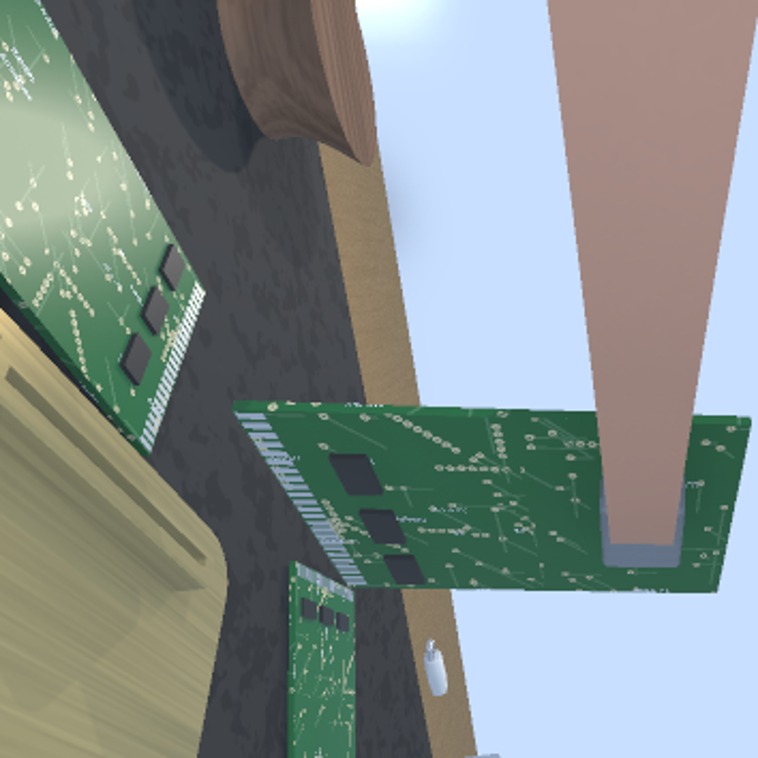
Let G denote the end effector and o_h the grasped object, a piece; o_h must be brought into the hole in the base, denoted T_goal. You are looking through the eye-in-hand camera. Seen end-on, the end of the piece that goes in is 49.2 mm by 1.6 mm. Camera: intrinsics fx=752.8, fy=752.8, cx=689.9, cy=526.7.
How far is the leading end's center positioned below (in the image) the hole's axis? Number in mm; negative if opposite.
+6
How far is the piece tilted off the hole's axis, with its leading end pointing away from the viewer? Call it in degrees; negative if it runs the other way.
+4.1
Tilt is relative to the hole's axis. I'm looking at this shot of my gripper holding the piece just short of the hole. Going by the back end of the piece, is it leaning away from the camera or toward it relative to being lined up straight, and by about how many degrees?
Toward the camera, 4.1°
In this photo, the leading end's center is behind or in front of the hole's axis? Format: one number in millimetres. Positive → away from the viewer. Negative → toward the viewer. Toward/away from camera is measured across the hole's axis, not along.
+3
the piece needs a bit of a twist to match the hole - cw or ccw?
ccw
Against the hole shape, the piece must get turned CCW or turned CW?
CCW
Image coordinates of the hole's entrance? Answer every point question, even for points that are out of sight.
(125, 485)
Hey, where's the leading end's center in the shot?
(300, 509)
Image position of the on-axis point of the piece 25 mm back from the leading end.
(459, 513)
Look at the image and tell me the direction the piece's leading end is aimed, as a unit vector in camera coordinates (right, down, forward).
[-1.00, -0.02, -0.06]
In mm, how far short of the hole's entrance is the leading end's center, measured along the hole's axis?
24 mm
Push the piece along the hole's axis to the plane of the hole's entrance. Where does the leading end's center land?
(140, 522)
